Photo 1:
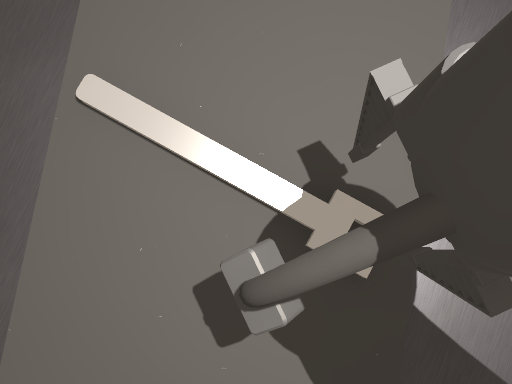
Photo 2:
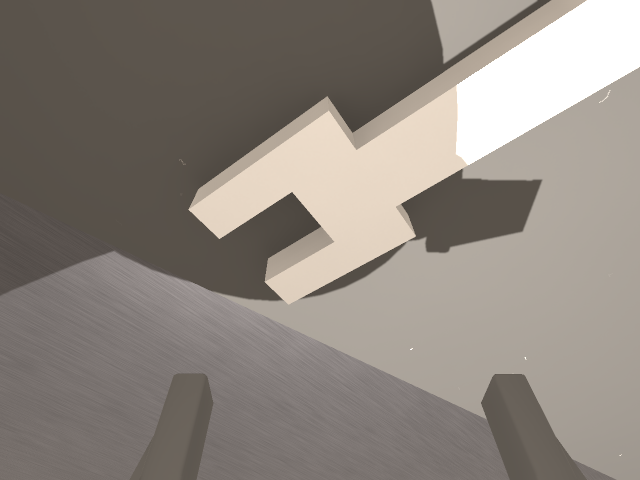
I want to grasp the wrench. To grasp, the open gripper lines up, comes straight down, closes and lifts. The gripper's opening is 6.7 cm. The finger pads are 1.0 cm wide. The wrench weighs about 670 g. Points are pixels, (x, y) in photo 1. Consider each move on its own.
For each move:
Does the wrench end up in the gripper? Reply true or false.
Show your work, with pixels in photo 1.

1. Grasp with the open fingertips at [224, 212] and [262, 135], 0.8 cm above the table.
Way in: clear.
The fingers overlap it by 0.5 cm from their tips.
Width at the pads: 2.2 cm
Once gripped, the pads press on it head-on.
Weight: about 670 g
Center of mass: [242, 174], 0.1 cm horizontally from the middle of where it's gripped
The pads can hold that.
Answer: true

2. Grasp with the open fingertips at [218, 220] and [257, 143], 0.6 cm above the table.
Way in: clear.
The fingers overlap it by 0.6 cm from their tips.
Width at the pads: 2.2 cm
Once gripped, the pads press on it head-on.
Weight: about 670 g
Center of mass: [242, 174], 0.1 cm horizontally from the middle of where it's gripped
The pads can hold that.
Answer: true

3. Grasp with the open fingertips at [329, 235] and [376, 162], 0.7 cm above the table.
Way in: a finger hits the wrench at [323, 231].
Answer: false

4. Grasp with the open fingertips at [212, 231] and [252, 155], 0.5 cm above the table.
Way in: clear.
The fingers overlap it by 0.8 cm from their tips.
Width at the pads: 2.1 cm
Once gripped, the pads press on it head-on.
Weight: about 670 g
Center of mass: [242, 174], 0.0 cm horizontally from the middle of where it's gripped
The pads can hold that.
Answer: true
